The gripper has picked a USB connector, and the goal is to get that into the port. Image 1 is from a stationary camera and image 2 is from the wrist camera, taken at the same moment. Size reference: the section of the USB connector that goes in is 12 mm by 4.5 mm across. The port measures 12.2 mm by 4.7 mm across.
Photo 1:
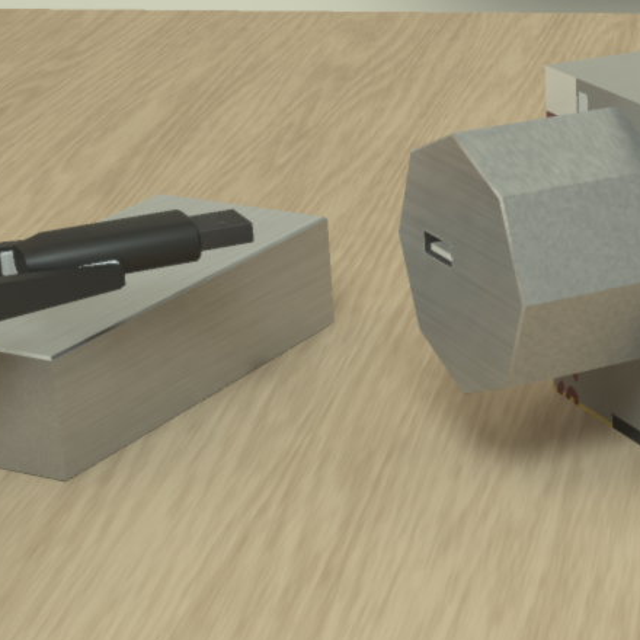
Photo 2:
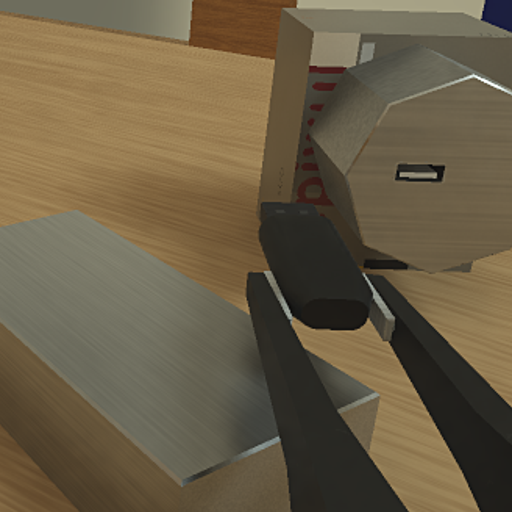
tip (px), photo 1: (244, 225)
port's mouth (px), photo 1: (437, 248)
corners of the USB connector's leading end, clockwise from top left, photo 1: (233, 208), (252, 222), (254, 242), (235, 228)
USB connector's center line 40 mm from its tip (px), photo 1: (57, 257)
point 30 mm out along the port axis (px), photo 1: (300, 275)
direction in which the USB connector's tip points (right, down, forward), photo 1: [0.87, -0.20, 0.45]
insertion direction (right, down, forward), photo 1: [0.85, -0.20, 0.49]
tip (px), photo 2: (286, 211)
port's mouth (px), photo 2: (420, 173)
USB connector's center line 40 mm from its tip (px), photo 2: (325, 294)
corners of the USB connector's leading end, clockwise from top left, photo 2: (261, 201), (313, 203), (311, 220), (259, 219)
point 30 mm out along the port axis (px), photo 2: (469, 218)
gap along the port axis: 25.8 mm
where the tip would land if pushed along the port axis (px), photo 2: (263, 172)
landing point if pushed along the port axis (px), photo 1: (355, 205)

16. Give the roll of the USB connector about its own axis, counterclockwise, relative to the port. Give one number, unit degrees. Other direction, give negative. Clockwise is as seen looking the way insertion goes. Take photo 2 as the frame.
1

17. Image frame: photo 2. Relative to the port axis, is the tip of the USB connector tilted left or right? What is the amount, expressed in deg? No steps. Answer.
right, 2°

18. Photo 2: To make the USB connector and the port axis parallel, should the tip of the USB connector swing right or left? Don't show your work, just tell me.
left

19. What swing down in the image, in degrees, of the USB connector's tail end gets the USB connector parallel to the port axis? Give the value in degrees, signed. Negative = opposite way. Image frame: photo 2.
-1

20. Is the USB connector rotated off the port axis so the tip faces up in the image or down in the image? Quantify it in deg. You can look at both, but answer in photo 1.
0°

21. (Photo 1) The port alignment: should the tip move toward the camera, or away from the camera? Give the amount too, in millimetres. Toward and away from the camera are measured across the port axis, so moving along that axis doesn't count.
toward, 38.6 mm

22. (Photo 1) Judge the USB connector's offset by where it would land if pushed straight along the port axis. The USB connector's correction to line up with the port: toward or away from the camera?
Toward
